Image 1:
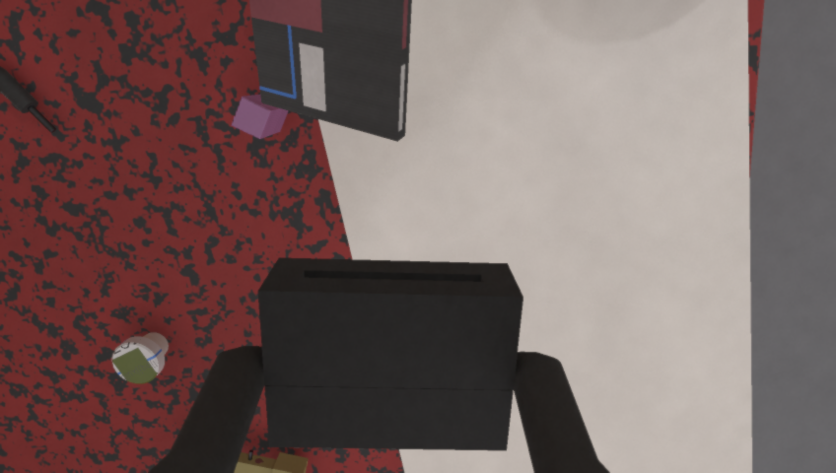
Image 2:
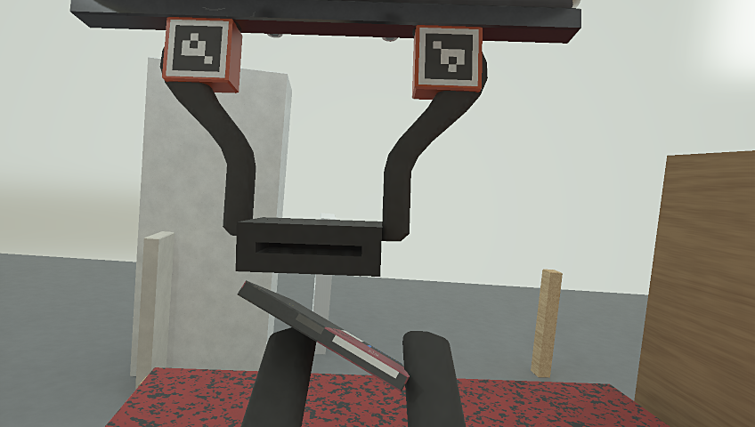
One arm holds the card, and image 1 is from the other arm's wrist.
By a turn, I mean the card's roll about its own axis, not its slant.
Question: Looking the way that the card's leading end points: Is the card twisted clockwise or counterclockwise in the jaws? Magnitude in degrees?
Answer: clockwise, 27.7°
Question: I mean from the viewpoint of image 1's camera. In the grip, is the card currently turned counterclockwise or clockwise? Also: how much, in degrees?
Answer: clockwise, 27.7°
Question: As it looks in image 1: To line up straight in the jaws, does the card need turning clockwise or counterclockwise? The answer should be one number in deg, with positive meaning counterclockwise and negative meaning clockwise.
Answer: +27.7
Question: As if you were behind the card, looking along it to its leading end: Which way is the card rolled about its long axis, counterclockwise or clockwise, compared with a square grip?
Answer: clockwise
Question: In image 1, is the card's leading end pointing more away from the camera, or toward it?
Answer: away
